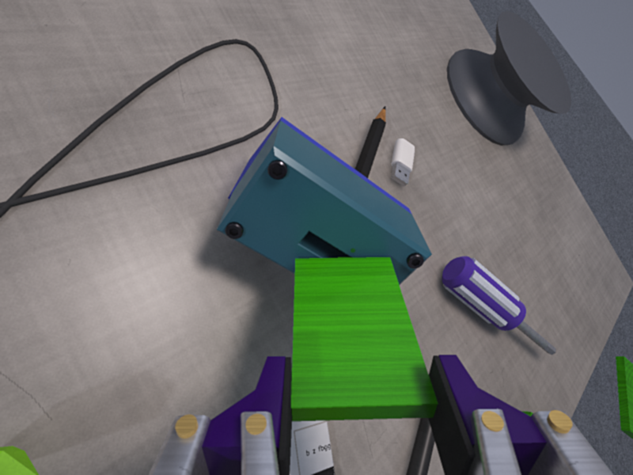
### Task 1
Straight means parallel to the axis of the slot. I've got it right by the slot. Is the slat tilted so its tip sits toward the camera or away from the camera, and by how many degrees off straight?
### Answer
Tip toward the camera, 2°
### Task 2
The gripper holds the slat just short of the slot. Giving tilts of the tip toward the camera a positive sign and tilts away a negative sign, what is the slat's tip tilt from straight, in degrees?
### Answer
+2°
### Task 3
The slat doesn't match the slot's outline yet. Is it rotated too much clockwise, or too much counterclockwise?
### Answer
It's rotated too much counterclockwise.
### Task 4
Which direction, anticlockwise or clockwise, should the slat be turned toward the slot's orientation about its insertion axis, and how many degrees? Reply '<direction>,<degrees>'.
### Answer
clockwise,36
